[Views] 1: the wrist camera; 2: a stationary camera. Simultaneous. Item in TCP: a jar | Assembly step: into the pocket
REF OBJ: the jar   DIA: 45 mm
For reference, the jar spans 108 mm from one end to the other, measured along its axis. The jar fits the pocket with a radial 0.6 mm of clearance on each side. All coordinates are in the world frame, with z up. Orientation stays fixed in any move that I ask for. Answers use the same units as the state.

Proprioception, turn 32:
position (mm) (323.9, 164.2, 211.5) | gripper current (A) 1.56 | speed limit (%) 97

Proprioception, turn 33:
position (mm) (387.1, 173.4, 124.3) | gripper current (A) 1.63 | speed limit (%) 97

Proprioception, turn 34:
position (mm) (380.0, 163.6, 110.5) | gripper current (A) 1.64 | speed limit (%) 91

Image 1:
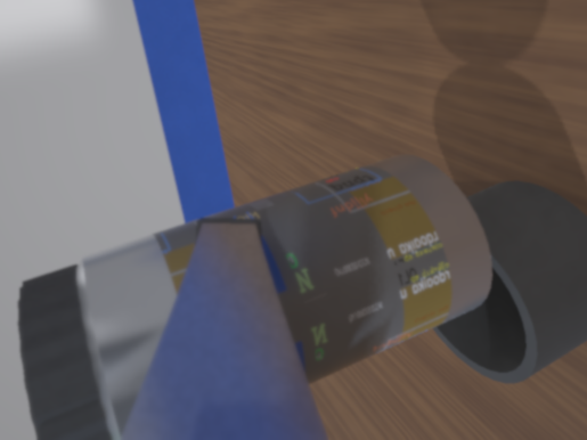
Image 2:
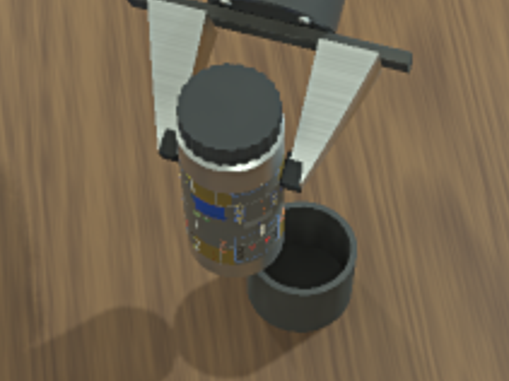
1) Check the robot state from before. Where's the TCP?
(380.0, 163.6, 110.5)
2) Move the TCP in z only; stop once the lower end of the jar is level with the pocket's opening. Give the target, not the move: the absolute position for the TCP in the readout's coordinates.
(380.0, 163.6, 98.7)
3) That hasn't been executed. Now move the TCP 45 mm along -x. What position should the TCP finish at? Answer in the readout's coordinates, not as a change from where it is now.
(335.0, 163.6, 110.5)
